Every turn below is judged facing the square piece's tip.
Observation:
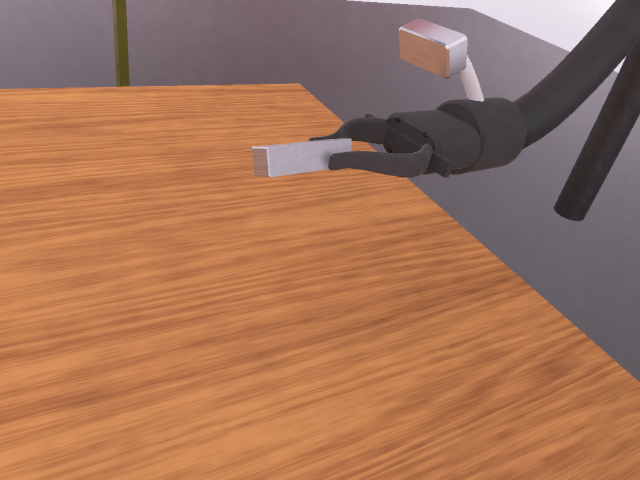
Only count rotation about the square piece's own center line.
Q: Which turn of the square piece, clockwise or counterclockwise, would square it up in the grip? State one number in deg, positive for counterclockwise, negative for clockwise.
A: -23

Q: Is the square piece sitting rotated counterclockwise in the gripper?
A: yes
